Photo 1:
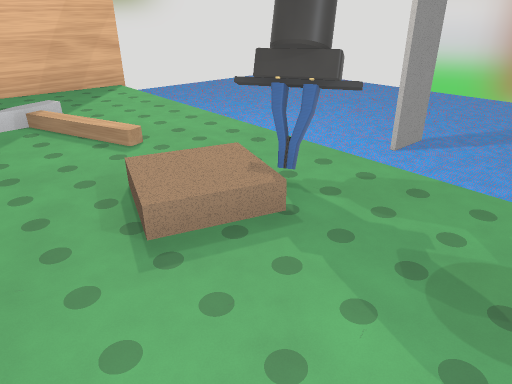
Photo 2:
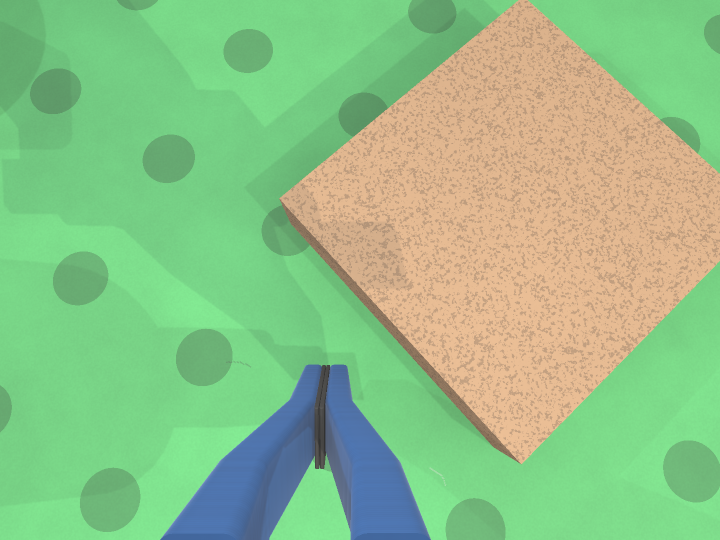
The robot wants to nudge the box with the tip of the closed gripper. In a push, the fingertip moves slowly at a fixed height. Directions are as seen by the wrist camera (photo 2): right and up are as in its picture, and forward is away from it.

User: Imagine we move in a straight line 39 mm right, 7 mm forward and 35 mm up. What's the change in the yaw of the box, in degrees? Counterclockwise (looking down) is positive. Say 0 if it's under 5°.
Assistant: 0

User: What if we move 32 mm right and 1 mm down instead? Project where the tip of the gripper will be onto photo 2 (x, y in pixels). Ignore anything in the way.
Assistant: (418, 393)

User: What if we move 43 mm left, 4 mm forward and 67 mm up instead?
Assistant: (206, 198)
